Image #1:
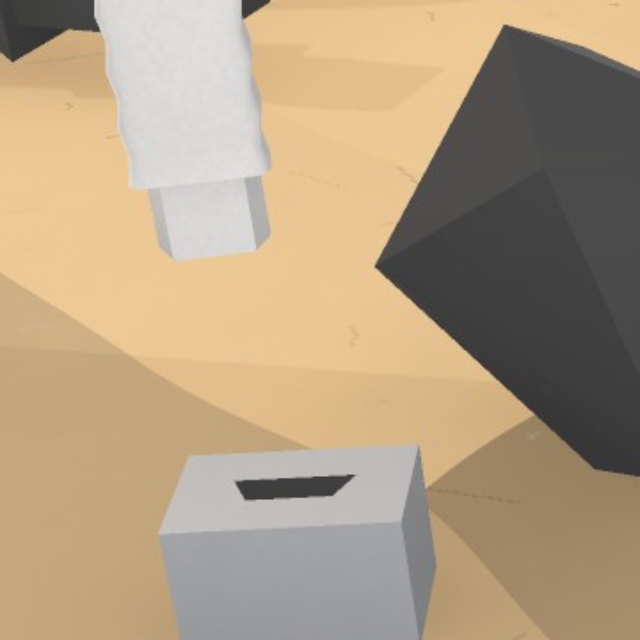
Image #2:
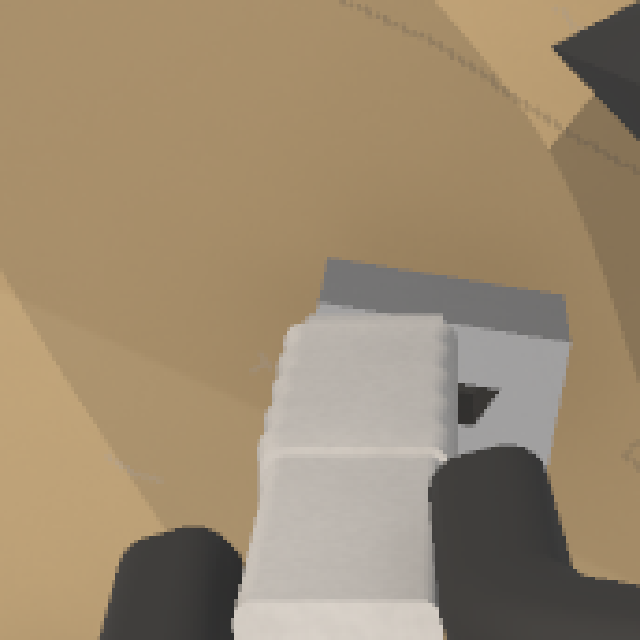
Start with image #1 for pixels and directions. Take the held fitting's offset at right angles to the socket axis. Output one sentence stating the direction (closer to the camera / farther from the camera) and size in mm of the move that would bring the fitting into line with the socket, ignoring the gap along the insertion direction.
Move it 13.7 mm closer to the camera.

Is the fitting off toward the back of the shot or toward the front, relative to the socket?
Toward the back

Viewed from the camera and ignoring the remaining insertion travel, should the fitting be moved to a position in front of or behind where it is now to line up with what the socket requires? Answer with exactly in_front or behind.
in_front

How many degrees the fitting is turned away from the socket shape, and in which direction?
10.0° counterclockwise

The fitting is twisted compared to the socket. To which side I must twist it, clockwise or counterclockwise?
Clockwise

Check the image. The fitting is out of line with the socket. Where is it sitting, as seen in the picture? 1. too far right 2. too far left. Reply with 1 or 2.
2
